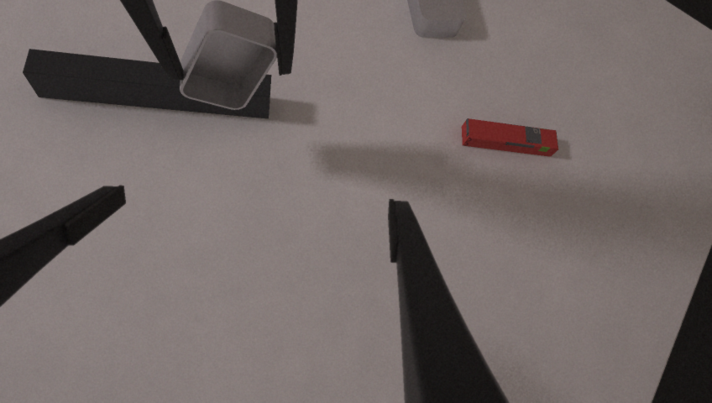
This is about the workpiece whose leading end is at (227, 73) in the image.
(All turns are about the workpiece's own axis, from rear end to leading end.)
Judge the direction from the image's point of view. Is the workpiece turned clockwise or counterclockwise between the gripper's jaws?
clockwise
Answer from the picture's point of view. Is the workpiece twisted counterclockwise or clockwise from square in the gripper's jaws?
clockwise
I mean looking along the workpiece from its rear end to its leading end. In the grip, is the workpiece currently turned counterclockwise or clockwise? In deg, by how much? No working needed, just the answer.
counterclockwise, 29.0°
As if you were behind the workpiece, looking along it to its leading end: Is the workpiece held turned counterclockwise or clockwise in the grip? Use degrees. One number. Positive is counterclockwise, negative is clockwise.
29.0
